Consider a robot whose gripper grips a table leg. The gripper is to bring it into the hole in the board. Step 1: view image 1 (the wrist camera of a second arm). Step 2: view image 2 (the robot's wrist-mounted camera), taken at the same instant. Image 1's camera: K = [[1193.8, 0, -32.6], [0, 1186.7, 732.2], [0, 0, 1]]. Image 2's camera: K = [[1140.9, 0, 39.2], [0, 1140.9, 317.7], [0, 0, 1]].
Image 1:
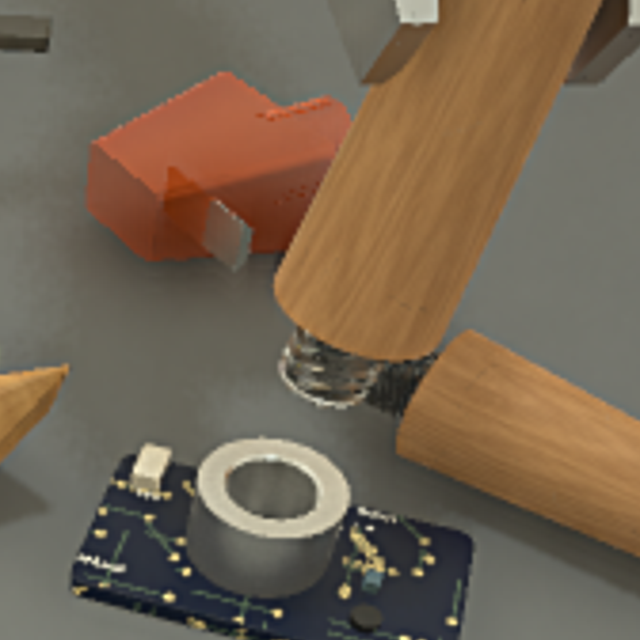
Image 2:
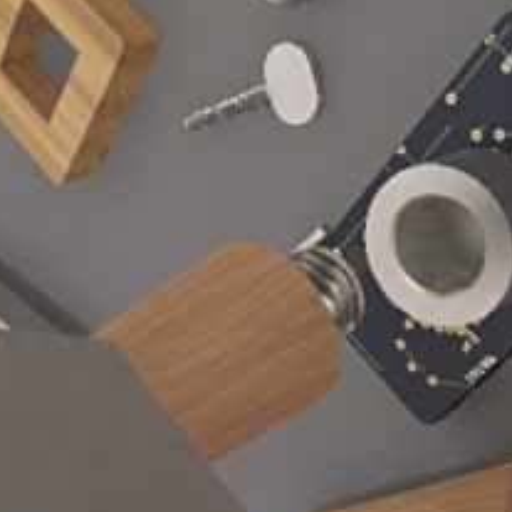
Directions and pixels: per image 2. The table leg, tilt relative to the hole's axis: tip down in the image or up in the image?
up
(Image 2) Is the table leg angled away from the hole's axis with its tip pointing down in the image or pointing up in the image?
up
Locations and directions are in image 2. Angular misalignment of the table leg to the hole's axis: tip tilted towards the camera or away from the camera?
towards
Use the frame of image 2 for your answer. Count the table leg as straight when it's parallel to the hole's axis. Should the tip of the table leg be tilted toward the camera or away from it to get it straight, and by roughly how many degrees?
Away from the camera, 7.0°
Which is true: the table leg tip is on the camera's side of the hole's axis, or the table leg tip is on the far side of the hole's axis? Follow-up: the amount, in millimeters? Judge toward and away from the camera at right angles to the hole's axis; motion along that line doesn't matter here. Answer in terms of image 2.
4 mm to the far side
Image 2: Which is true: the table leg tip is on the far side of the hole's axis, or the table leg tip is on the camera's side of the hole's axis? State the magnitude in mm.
4 mm to the far side
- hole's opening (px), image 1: (273, 486)
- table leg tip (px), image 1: (321, 382)
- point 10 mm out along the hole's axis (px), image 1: (284, 444)
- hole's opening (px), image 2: (435, 246)
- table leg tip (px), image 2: (327, 288)
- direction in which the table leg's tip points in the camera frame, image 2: [0.77, -0.41, 0.49]
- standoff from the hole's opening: 26 mm
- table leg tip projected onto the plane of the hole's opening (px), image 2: (417, 250)
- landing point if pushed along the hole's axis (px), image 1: (288, 496)
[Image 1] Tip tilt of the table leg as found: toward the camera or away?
As found, the tip is tilted 3.5° toward the camera.
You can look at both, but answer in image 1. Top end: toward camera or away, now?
away
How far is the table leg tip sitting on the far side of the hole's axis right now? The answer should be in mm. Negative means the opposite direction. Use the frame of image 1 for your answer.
-2
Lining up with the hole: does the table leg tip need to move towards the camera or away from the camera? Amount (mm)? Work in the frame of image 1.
2 mm away
